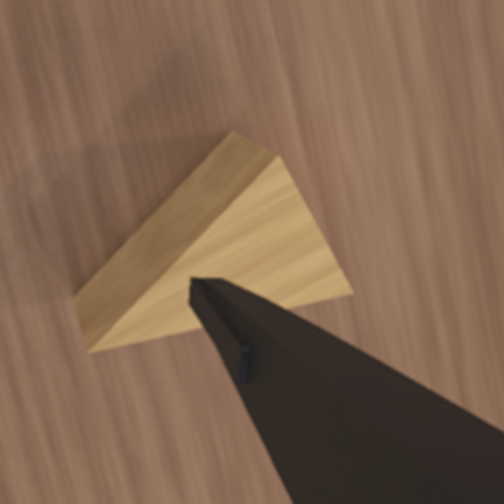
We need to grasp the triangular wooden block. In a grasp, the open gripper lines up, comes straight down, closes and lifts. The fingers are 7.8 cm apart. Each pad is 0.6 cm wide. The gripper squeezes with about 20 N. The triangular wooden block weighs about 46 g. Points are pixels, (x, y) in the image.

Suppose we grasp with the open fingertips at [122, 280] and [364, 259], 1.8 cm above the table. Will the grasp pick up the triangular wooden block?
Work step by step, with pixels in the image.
Way in: a finger hits the triangular wooden block at [132, 307].
Answer: No
